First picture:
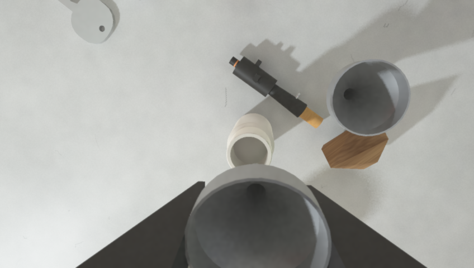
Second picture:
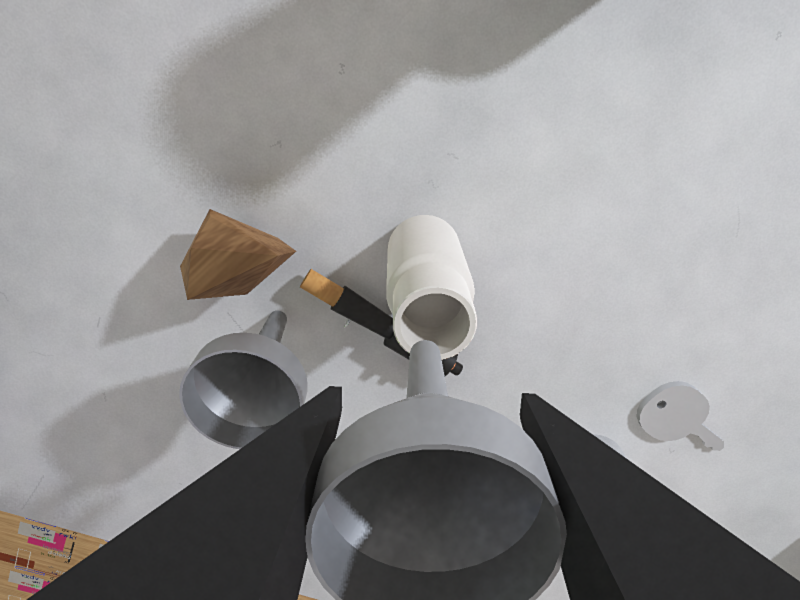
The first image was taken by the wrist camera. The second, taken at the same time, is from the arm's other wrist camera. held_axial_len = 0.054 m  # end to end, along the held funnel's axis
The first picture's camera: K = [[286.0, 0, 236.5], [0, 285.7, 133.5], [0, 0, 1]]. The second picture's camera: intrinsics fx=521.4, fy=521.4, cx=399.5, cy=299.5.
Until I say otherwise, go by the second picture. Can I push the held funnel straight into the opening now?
Yes. It's lined up and straight, so slide it straight in.
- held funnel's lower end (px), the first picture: [255, 171]
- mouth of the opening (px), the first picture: [249, 155]
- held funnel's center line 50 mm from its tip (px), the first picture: [256, 237]
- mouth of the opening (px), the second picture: [435, 324]
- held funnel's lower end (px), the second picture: [425, 353]
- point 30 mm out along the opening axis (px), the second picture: [444, 390]
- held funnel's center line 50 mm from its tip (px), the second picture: [434, 524]
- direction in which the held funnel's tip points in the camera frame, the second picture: [0.02, -0.41, 0.91]
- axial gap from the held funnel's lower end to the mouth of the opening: 17.8 mm
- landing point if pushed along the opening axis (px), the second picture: [421, 318]
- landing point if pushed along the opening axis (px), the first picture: [256, 159]
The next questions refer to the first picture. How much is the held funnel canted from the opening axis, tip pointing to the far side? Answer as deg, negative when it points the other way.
-1
